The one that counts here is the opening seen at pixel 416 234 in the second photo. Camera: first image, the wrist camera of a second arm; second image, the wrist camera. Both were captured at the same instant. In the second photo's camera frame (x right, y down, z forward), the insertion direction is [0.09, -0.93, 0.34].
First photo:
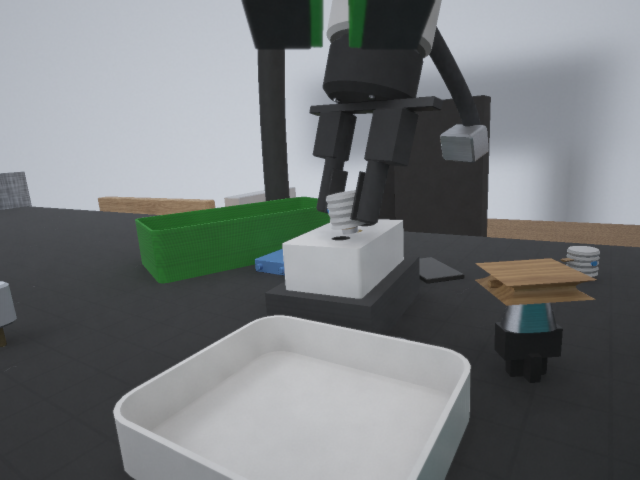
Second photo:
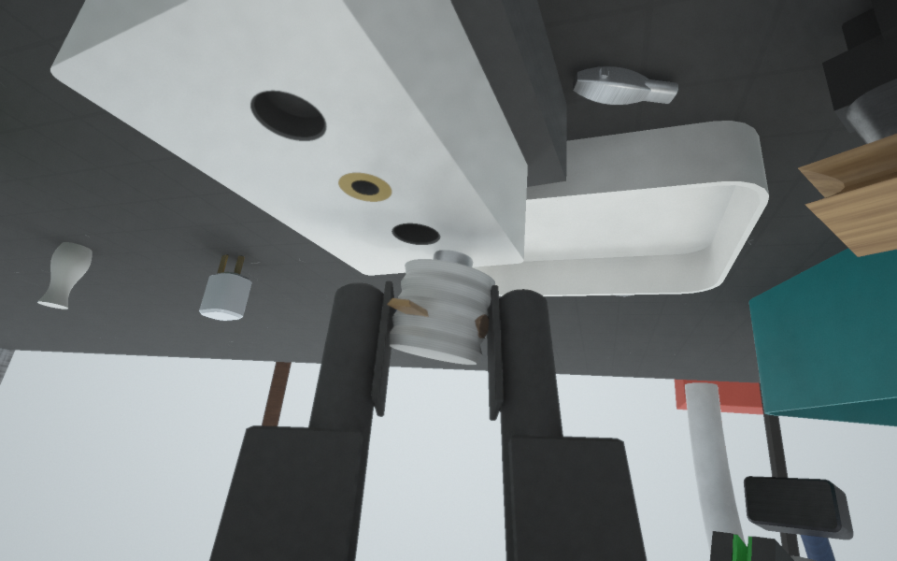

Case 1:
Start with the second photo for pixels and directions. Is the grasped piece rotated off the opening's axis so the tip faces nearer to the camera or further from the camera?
Nearer
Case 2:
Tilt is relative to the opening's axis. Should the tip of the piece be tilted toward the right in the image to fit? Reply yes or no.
no
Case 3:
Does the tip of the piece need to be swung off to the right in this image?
No.
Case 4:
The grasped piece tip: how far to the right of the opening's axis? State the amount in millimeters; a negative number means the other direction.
11.2
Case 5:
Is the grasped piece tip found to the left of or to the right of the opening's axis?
Right
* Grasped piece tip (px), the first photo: (350, 232)
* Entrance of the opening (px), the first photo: (340, 238)
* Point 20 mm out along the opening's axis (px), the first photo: (339, 210)
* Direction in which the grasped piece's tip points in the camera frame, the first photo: [0.19, 0.96, 0.19]
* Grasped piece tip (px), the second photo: (453, 257)
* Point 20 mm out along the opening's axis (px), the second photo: (407, 302)
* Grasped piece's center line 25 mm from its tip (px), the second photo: (434, 345)
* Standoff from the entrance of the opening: 5.6 mm
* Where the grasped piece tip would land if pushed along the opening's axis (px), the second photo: (455, 238)
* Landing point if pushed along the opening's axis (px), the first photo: (351, 240)
